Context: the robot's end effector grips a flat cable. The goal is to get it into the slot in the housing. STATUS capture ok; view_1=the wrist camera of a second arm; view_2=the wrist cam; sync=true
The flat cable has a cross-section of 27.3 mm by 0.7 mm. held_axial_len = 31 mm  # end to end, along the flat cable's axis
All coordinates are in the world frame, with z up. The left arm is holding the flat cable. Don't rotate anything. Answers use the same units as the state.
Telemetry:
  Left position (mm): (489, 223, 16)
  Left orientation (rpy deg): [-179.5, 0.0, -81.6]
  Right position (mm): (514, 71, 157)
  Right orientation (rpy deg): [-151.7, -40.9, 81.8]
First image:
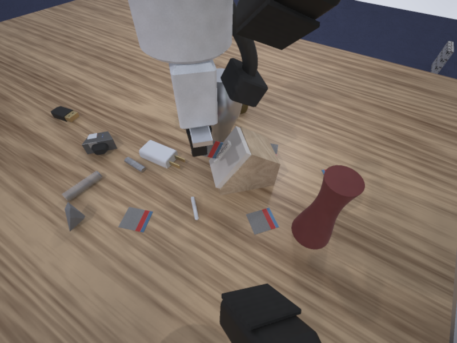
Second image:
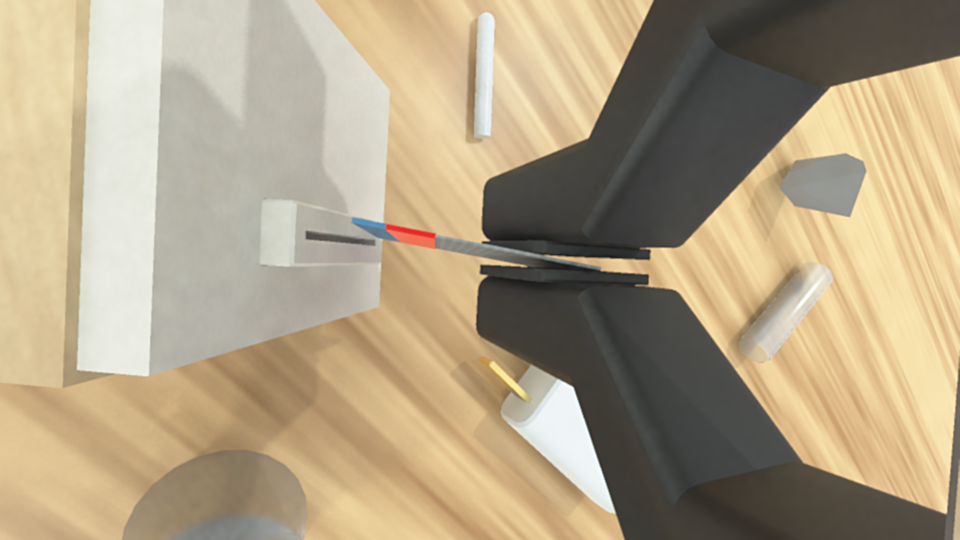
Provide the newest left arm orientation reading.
[-179.5, 0.0, -81.6]
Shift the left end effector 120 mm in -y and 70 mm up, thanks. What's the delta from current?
(0, -120, 70)
